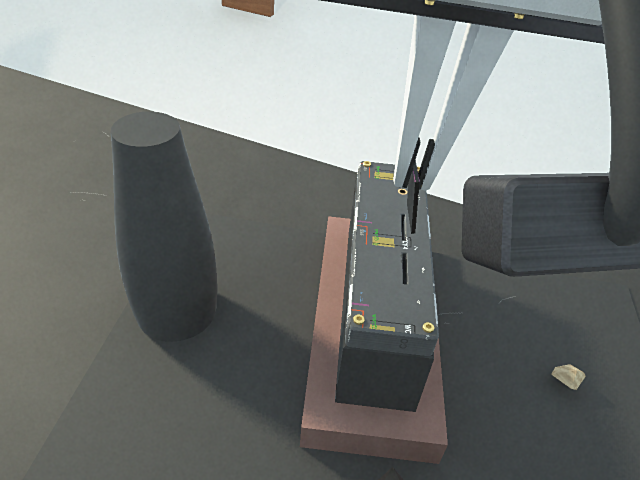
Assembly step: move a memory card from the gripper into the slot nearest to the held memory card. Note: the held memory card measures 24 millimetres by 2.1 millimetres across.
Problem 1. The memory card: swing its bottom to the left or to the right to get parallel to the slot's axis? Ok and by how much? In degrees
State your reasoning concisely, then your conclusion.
Bottom at (410, 218)
30 mm back along its center line: (414, 170)
If it were straight, that would be at (422, 170)
The difference has a component of 7.4 px to the left
At about 2.11 px/mm, that's 7.4 / 2.11 = 3.5 mm
Its tail end leans asin(3.5 / 30) = 7° that way, so its bottom points to the right
Answer: 7° left

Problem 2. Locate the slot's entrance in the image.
(405, 267)

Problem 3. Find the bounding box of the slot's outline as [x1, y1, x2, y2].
[402, 252, 407, 284]

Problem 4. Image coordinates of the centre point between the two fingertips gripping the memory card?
(410, 186)

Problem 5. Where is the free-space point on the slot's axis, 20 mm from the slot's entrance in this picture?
(411, 241)

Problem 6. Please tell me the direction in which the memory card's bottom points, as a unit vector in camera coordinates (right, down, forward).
[0.05, 0.74, 0.67]

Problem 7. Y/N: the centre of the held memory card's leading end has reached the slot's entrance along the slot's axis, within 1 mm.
No

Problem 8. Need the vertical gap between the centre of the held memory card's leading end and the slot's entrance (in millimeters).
34.5

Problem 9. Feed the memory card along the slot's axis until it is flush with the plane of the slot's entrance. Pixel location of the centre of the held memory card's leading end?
(399, 265)
